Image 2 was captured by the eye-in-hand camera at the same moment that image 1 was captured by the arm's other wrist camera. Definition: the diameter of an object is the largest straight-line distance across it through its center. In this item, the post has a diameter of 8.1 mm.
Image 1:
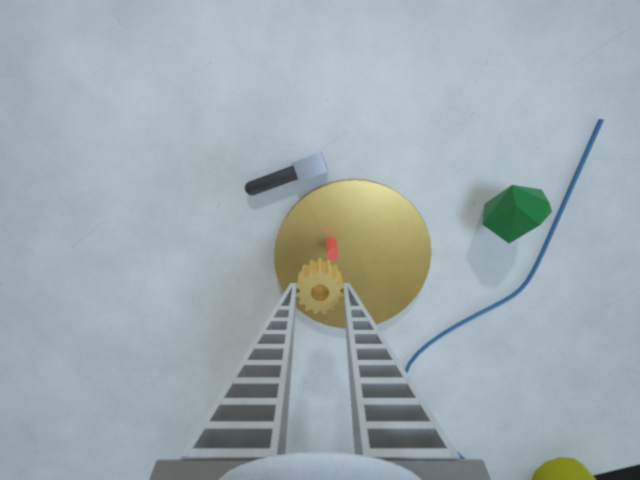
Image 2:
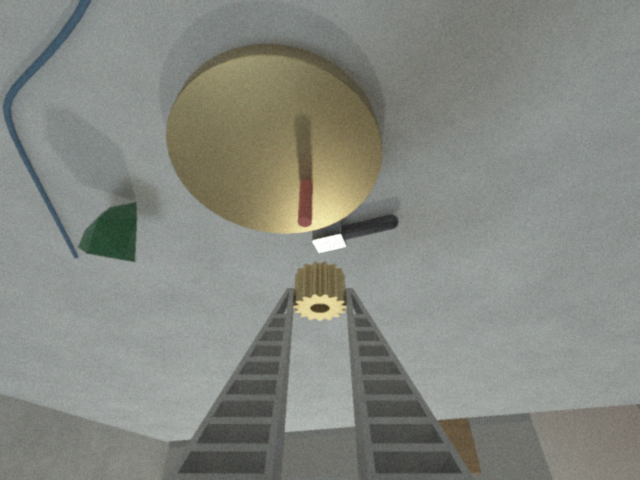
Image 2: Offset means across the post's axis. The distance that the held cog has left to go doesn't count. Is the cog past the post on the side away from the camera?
No
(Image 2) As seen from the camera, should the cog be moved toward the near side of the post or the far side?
far
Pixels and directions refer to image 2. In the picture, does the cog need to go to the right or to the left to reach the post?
It needs to go to the left.
